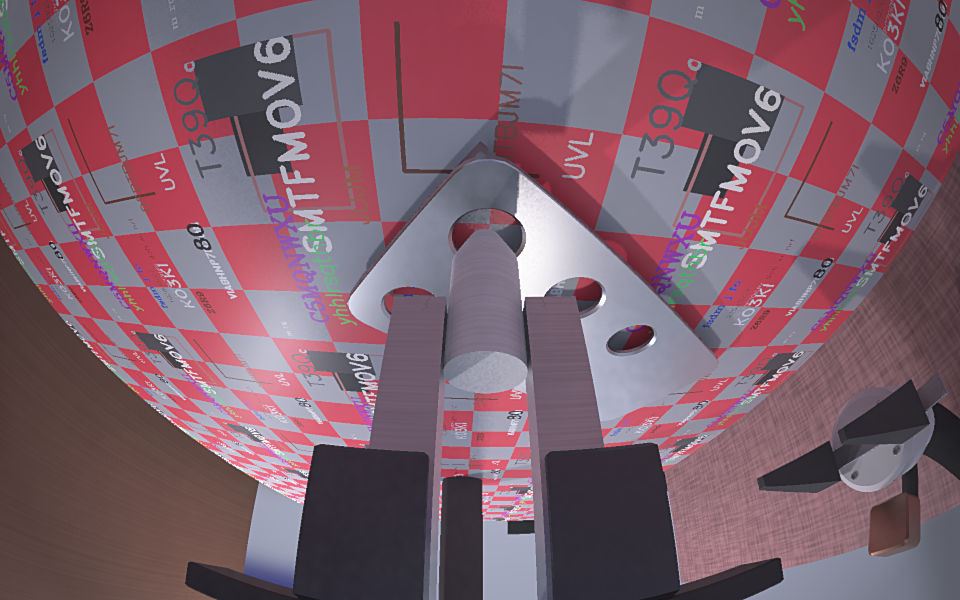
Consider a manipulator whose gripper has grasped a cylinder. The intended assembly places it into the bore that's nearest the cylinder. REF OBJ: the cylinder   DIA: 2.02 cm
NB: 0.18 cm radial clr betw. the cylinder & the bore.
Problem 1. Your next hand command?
It's lined up and straight, so slide it straight in.
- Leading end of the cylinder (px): [484, 240]
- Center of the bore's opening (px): [487, 240]
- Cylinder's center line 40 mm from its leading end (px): [485, 341]
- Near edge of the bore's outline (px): [486, 210]
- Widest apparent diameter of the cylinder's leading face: 31 px
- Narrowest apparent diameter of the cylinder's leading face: 24 px
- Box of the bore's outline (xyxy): [451, 210, 522, 266]
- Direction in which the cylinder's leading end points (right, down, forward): [0.01, -0.75, 0.66]
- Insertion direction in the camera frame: [0.00, -0.75, 0.66]
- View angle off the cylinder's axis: 39 deg
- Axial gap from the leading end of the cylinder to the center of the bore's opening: 1.7 mm
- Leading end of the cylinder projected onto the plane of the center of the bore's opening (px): [484, 237]
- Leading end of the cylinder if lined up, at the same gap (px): [487, 243]
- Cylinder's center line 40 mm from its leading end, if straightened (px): [486, 341]
